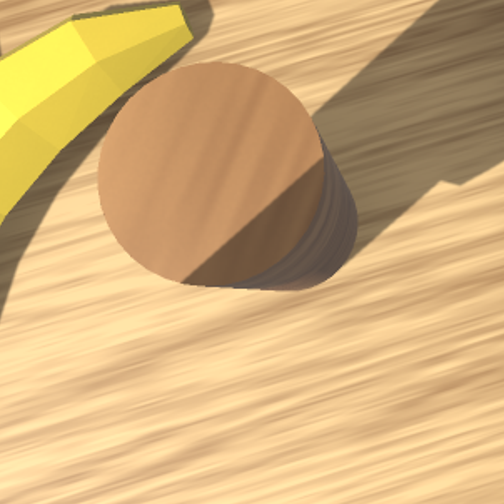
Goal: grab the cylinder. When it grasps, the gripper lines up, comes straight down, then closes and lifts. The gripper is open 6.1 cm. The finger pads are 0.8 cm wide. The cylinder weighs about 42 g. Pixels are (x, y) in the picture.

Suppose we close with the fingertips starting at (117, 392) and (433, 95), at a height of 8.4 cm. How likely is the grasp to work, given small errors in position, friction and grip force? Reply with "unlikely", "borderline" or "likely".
borderline
